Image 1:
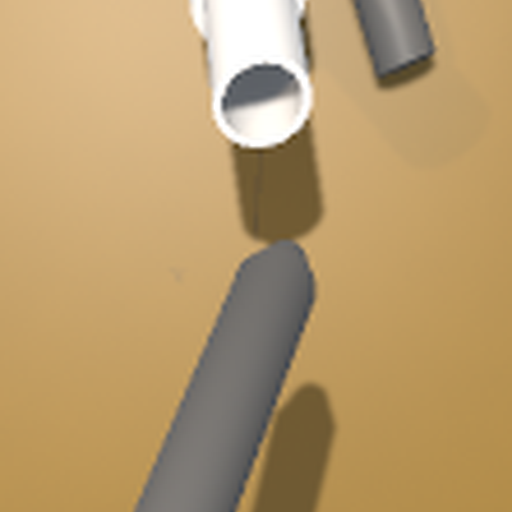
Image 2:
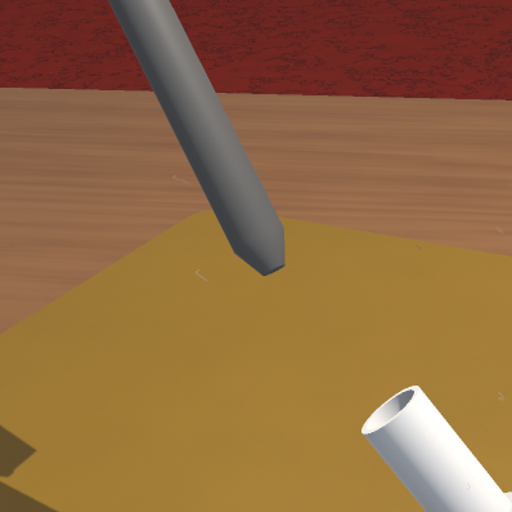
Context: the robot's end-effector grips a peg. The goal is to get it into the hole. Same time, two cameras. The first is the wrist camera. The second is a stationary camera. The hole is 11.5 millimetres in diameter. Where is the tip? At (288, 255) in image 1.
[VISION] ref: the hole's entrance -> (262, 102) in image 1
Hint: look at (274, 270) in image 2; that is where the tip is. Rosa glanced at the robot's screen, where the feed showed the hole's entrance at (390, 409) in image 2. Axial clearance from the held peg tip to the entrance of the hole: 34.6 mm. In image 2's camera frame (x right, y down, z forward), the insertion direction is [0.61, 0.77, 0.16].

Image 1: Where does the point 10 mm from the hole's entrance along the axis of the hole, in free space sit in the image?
(267, 142)

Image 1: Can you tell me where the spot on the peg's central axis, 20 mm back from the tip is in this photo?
(246, 358)

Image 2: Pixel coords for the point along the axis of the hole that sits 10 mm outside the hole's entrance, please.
(357, 369)

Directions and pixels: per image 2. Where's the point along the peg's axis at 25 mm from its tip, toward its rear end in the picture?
(214, 152)

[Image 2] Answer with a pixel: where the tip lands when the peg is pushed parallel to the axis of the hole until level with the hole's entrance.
(388, 412)

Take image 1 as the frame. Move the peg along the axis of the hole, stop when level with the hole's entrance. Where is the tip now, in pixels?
(267, 102)

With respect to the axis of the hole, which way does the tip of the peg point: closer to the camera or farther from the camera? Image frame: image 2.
Closer

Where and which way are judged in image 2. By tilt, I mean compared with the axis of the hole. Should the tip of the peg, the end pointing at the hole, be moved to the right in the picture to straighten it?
Yes

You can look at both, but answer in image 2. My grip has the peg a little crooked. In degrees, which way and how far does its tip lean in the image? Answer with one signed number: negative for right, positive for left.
12°
